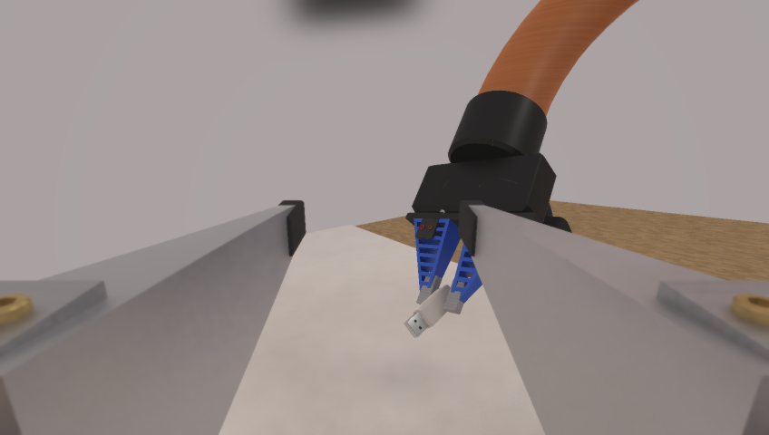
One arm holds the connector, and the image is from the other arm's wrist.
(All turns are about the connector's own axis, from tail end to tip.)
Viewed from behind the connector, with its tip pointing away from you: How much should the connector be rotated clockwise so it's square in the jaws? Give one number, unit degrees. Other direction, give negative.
-28
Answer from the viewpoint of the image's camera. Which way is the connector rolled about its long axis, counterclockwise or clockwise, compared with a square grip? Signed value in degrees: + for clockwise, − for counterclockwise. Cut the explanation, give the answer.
-28
